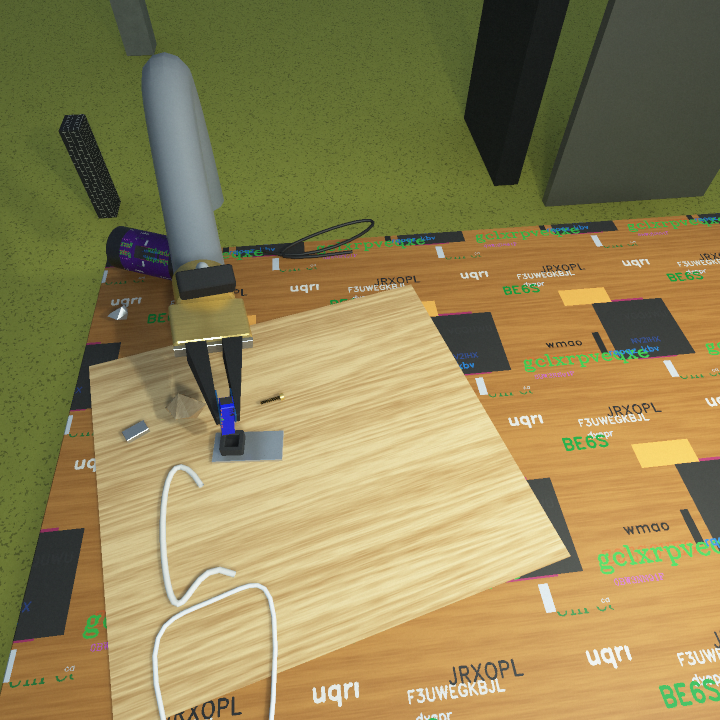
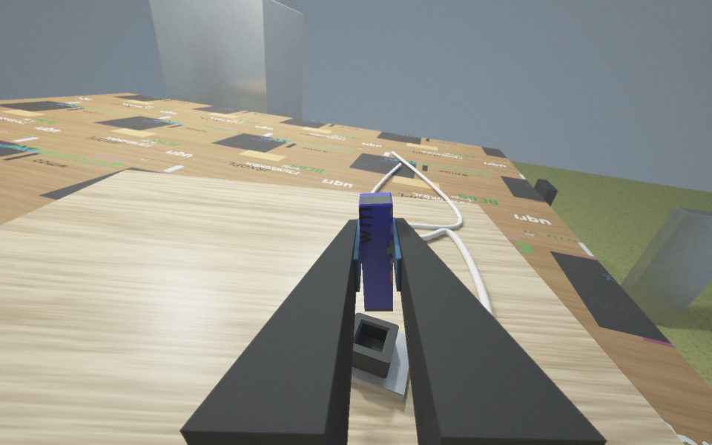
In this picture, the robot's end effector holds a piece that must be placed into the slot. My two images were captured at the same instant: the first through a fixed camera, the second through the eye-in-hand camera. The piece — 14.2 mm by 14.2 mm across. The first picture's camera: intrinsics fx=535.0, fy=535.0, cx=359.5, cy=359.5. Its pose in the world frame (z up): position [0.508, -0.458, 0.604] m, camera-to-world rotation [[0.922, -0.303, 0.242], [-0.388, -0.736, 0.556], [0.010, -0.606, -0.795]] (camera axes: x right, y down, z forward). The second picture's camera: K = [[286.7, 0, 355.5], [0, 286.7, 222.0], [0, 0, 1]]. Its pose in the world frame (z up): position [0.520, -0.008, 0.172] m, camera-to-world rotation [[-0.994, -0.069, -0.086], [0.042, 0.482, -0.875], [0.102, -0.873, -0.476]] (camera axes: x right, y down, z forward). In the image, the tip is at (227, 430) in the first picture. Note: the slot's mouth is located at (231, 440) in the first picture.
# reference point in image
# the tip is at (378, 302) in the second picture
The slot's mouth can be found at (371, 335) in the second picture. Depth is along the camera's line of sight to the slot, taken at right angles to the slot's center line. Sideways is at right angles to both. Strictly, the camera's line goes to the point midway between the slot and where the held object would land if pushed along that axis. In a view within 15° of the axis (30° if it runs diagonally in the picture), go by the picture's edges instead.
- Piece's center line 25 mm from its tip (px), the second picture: (377, 262)

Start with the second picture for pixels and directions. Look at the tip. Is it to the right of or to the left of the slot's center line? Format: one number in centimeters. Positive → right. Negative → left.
0.02

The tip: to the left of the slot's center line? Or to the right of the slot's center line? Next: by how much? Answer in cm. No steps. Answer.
Right, 0.02 cm
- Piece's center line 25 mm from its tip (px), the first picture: (227, 418)
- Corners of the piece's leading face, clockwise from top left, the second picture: (366, 294), (390, 294), (391, 311), (366, 311)
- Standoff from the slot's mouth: 2.46 cm

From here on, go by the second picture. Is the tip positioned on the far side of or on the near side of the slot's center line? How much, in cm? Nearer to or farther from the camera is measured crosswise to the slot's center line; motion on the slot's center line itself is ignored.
Far side, 0.03 cm

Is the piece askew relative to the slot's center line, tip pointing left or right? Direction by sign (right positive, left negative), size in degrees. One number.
9.4

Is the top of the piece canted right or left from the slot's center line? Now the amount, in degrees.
Left, 9.4°
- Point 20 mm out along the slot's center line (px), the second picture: (376, 309)
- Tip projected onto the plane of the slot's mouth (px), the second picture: (372, 335)
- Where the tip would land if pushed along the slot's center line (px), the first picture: (231, 440)
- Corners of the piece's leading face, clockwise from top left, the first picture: (220, 426), (232, 424), (234, 433), (222, 435)
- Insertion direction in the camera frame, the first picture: [-0.01, 0.61, 0.80]

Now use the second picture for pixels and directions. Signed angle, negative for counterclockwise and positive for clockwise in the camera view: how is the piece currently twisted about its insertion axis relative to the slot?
-15.0°

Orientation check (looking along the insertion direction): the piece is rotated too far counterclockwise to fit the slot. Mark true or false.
True
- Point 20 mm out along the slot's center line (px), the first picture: (228, 431)

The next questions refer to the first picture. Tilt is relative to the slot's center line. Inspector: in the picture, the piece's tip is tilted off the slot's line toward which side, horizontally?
Left

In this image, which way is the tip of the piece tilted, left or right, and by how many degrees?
Left, 8.9 degrees
